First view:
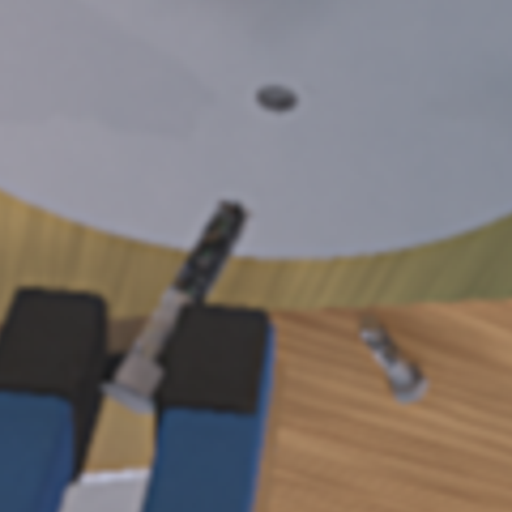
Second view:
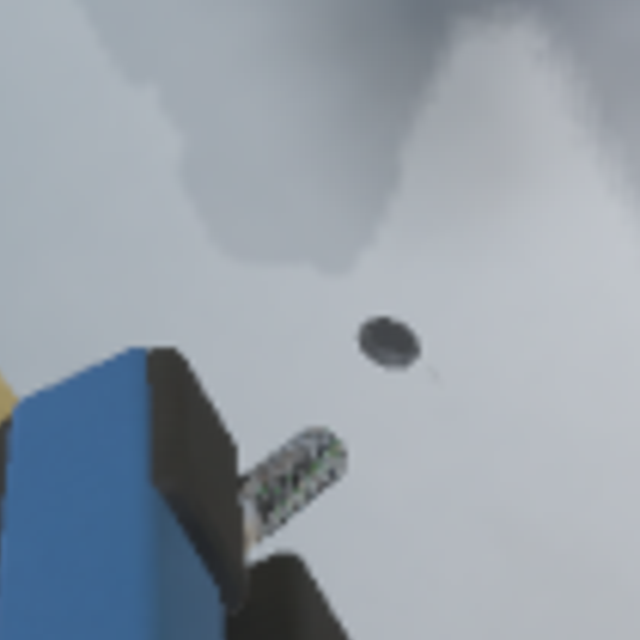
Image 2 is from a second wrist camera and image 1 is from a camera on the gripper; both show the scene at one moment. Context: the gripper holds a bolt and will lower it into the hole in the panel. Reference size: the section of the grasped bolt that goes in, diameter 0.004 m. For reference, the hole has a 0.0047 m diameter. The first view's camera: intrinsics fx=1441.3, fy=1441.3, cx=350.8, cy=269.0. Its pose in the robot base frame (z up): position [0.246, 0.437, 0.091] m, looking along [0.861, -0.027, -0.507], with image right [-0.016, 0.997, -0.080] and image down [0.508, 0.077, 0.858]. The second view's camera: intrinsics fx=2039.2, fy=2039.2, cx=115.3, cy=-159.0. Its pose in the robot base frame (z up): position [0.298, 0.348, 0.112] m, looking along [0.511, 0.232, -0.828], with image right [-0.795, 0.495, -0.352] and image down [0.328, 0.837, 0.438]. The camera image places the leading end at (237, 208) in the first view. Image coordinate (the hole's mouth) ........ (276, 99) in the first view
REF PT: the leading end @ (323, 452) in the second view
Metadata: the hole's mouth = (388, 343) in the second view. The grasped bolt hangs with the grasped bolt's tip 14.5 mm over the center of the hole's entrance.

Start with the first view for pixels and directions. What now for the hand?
Tilt the bolt's back end 20 degrees to the right and 8 degrees nearer to the camera, pivoting on its leading end. Move the bolt 2.5 mm to the right. Then guide it straight in.
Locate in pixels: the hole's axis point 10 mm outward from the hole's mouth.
(266, 175)
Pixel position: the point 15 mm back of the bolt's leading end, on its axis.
(166, 330)
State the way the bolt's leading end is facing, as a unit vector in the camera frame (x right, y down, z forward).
[0.43, -0.81, 0.39]
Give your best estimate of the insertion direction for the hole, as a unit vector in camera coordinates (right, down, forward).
[0.08, -0.86, 0.51]
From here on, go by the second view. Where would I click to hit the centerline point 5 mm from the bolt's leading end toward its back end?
(286, 481)
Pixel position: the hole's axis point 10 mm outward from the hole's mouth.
(354, 435)
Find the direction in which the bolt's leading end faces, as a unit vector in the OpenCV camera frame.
[0.57, -0.14, 0.81]
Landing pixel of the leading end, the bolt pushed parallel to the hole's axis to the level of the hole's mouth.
(376, 316)
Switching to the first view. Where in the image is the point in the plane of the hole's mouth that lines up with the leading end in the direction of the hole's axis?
(253, 95)
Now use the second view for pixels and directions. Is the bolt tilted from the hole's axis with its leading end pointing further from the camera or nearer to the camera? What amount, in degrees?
12 degrees further
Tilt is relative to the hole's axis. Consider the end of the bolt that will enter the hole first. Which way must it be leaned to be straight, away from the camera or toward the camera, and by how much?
Toward the camera, 12°
